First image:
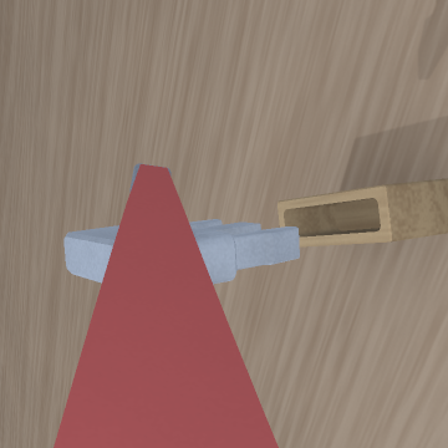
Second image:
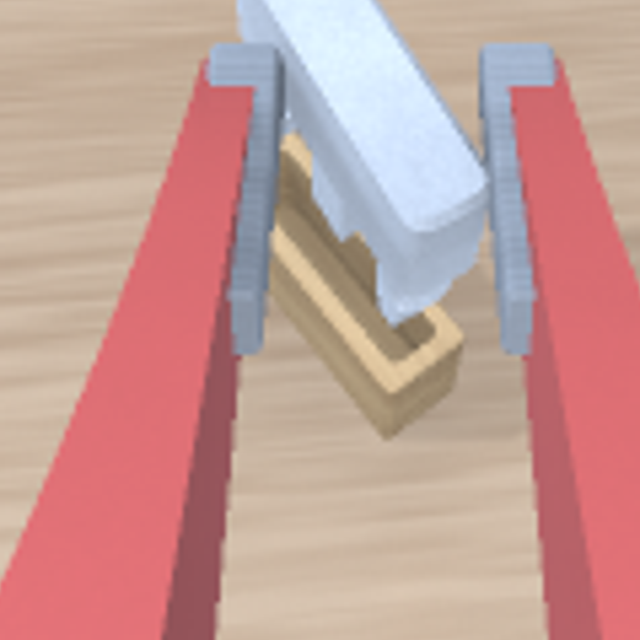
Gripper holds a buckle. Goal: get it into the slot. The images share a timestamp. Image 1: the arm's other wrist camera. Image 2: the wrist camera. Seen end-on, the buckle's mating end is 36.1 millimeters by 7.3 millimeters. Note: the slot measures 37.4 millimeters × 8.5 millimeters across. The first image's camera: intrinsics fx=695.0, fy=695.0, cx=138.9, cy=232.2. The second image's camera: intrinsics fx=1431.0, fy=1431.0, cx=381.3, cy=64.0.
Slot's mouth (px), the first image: [327, 219]
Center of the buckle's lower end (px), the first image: [253, 237]
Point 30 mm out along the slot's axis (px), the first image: [236, 231]
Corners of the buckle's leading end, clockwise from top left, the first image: [213, 218], [298, 227], [300, 258], [215, 245]
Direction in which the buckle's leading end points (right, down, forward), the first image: [0.87, -0.12, 0.48]
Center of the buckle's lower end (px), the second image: [351, 205]
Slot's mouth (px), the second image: [337, 253]
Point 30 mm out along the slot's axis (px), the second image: [336, 162]
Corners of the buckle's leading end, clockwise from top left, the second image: [265, 117], [313, 93], [441, 298], [391, 327]
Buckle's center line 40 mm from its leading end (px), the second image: [357, 61]
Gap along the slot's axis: 29.0 mm
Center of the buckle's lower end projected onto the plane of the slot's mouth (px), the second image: [350, 289]
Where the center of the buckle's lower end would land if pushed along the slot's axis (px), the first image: [343, 225]

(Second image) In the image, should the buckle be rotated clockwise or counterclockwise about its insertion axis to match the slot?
counterclockwise

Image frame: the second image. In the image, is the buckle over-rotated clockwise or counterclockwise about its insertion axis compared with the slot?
clockwise

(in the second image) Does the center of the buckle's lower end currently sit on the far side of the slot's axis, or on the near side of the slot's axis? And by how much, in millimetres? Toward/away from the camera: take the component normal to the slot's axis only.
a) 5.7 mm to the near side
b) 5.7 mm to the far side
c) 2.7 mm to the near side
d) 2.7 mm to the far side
a

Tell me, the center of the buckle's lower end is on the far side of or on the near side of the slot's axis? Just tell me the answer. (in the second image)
Near side

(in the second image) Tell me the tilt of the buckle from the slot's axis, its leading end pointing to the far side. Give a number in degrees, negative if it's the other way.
+3

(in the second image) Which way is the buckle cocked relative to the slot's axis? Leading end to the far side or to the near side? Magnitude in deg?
Far side, 3°

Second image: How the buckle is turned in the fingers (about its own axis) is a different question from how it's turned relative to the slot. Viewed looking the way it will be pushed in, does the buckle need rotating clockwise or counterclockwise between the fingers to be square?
clockwise

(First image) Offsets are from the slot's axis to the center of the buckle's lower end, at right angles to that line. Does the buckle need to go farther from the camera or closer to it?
Farther from the camera, by 5.6 mm.

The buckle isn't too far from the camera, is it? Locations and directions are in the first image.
No, it isn't.
